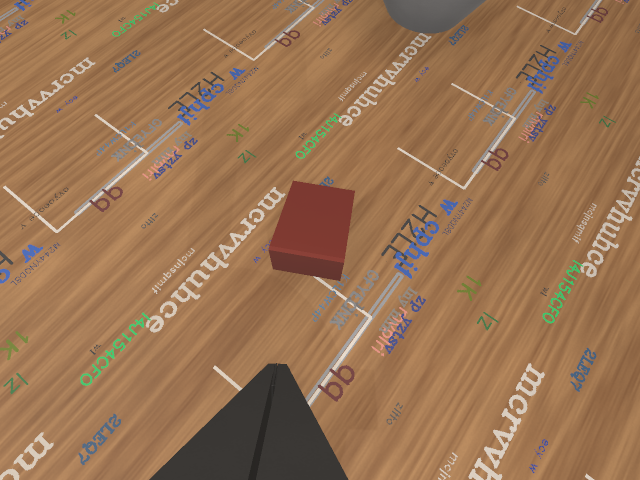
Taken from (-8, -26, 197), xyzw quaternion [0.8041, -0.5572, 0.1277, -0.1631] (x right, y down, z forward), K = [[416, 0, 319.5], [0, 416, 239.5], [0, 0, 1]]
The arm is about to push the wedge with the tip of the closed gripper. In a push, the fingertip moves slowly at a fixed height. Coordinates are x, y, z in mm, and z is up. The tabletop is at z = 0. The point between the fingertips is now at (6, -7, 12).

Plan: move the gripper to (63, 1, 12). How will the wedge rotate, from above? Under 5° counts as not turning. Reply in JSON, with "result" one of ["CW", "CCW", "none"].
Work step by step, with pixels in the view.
The push goes from (277, 373) to (308, 252).
In the view, it goes mostly up.
The center of mass is at (313, 234).
The push's line passes through the center of mass.
Pushing up, through the center of mass, slides it with almost no turn.
Answer: {"result": "none"}
